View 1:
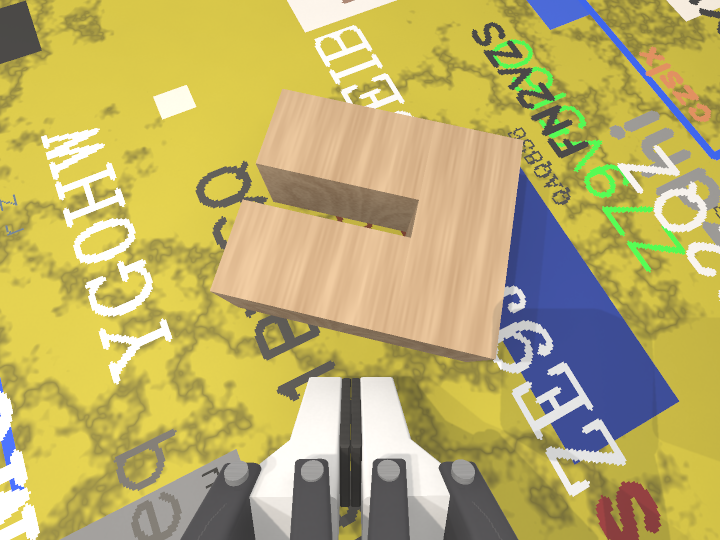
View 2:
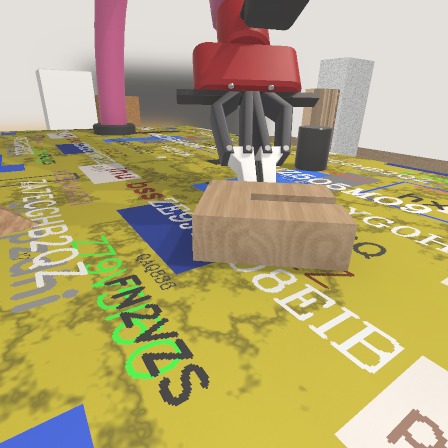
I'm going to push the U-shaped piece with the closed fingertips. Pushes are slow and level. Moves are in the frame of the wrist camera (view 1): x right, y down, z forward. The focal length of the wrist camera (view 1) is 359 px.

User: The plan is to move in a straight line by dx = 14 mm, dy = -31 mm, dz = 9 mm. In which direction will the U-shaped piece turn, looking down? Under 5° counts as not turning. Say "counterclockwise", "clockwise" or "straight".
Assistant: counterclockwise

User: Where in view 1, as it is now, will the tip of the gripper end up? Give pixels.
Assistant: [395, 297]

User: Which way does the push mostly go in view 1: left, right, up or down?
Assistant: up

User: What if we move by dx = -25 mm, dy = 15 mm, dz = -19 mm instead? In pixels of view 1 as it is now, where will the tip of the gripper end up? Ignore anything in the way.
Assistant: [245, 496]
